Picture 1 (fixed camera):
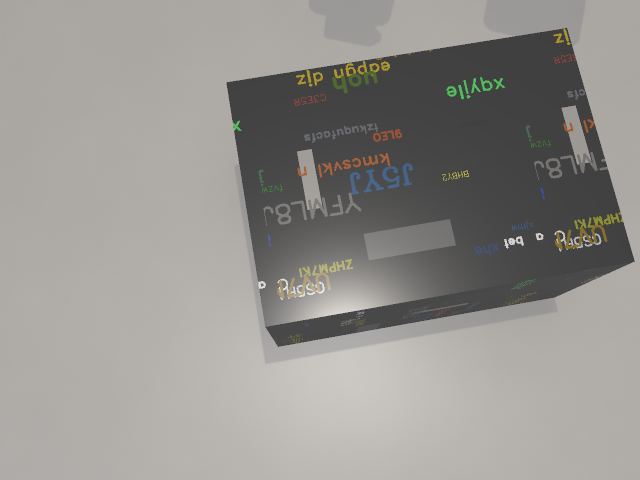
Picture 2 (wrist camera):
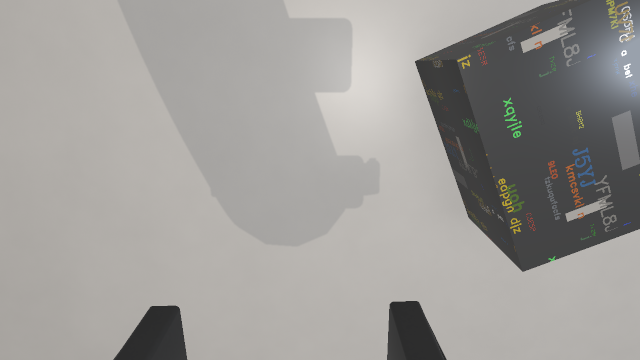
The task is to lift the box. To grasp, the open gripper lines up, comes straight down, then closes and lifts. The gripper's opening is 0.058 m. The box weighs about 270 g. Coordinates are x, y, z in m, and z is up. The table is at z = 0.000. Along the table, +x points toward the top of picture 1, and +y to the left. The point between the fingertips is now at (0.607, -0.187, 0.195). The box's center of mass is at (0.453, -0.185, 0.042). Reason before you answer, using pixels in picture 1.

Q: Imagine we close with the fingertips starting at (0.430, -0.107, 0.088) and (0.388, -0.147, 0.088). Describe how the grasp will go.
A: Open fingertips: (209, 227) and (320, 347)
Their height above the table: 0.088 m
Way in: clear.
Between the pads: nothing. They close 0.003 m short of it.
Answer: The fingers miss it, and close on air.
